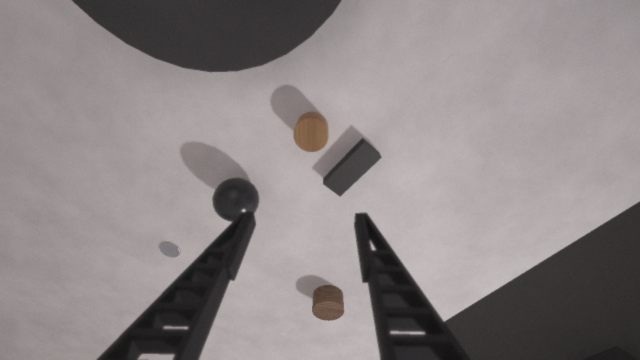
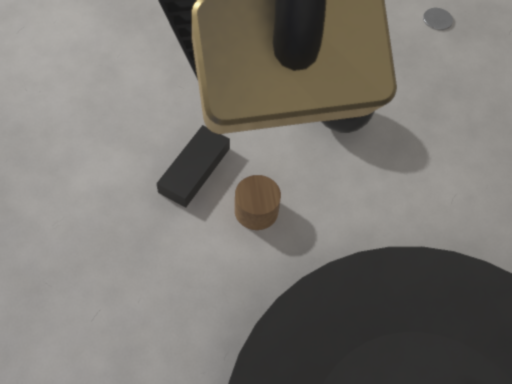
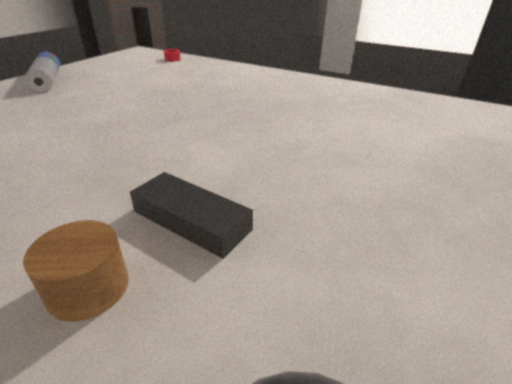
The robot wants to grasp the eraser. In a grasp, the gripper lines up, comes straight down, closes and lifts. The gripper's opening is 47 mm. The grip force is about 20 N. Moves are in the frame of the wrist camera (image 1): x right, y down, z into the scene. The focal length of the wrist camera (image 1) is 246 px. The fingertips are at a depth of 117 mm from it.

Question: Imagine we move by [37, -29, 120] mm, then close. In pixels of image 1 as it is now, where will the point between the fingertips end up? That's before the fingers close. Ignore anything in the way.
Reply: [350, 169]

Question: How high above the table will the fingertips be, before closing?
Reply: 7 mm

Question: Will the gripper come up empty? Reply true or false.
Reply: false

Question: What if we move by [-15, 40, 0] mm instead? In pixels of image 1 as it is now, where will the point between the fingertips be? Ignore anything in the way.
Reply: [272, 303]

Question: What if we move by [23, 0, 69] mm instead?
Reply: [340, 204]

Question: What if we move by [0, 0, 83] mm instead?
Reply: [311, 202]

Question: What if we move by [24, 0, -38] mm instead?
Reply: [371, 237]

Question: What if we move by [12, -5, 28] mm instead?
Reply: [328, 203]

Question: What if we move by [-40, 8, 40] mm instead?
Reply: [245, 221]

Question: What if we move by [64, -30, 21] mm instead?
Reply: [422, 158]

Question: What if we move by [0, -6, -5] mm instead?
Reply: [303, 207]
